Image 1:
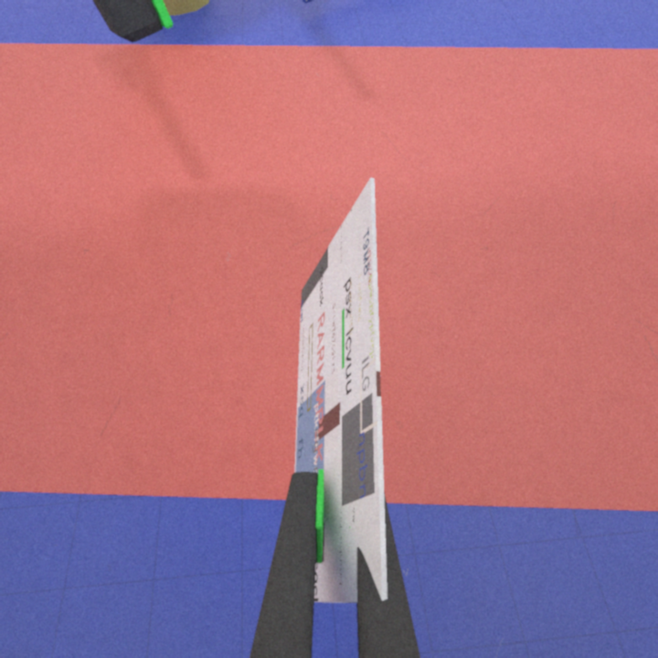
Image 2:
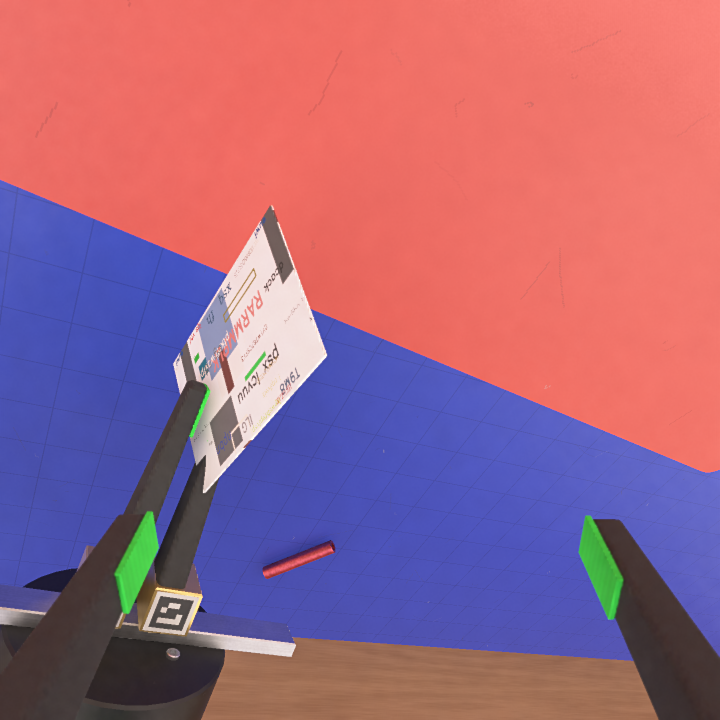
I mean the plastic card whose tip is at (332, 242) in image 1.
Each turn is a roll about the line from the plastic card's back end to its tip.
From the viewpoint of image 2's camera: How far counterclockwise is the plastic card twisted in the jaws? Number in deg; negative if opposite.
20
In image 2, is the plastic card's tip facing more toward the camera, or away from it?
Toward
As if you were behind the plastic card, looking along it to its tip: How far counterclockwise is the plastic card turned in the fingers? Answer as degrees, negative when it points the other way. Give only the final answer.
-20
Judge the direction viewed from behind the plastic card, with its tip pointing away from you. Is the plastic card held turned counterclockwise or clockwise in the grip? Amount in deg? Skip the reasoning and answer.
Clockwise, 20°
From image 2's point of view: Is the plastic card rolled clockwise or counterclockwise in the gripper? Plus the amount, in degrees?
Counterclockwise, 20°
